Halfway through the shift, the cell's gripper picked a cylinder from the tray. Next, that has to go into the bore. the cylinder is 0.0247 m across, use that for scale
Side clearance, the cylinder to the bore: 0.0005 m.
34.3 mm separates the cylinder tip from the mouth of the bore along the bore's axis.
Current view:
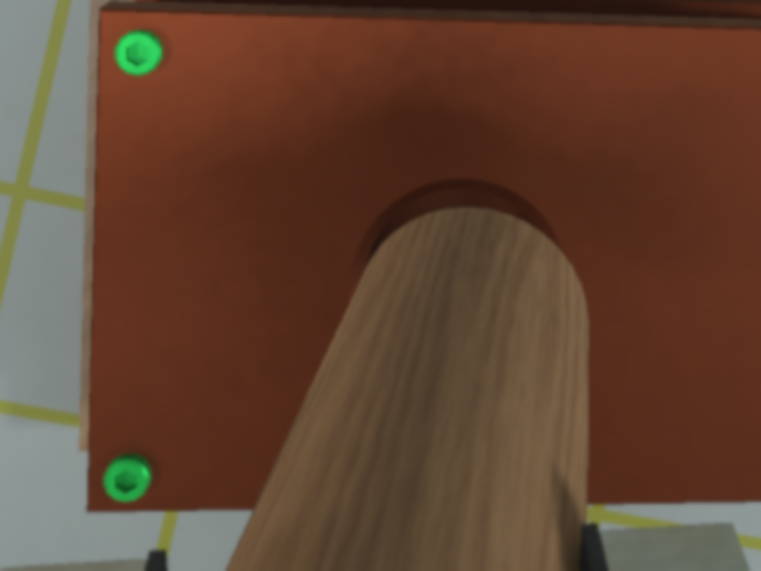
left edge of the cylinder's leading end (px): (358, 335)
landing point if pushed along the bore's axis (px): (449, 211)

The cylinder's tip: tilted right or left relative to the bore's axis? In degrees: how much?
11° right

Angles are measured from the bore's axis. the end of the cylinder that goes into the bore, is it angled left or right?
right
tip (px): (471, 320)
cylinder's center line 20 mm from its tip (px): (446, 427)
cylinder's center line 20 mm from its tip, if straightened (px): (490, 418)
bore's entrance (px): (459, 285)

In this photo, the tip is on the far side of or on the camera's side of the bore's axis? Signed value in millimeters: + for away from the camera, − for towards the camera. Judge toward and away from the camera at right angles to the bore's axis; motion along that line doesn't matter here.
-10.4

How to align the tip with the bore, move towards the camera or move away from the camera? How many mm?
10.4 mm away

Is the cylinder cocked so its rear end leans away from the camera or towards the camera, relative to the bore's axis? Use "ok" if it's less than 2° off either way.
ok
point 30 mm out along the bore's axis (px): (479, 394)
